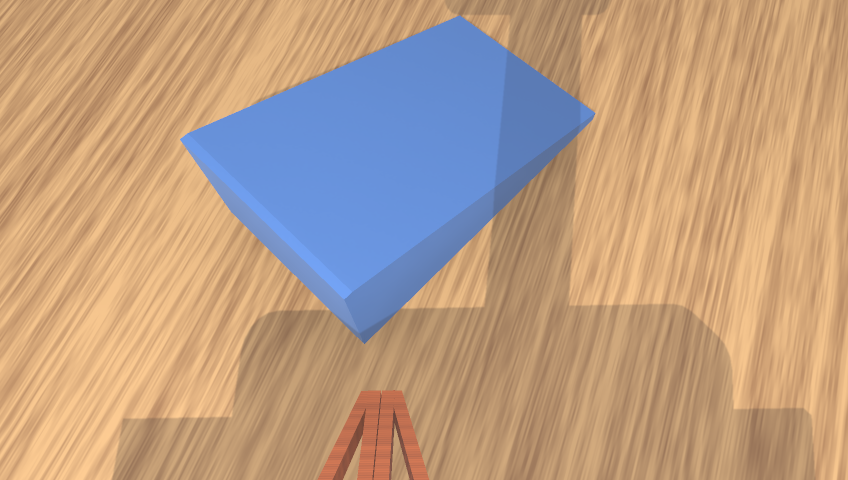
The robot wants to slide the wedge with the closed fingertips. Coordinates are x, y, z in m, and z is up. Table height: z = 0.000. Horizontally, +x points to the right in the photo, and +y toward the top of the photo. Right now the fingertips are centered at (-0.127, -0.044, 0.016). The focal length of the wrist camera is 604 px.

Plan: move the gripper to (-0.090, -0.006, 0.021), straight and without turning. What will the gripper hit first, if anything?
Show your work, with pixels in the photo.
Path of the gripper's tip: (382, 398) to (558, 213)
Height above the table: 0.016 m to 0.021 m
Nothing is in the way.
Answer: Nothing

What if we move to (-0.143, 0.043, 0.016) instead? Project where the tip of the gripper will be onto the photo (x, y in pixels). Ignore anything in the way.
(328, 48)
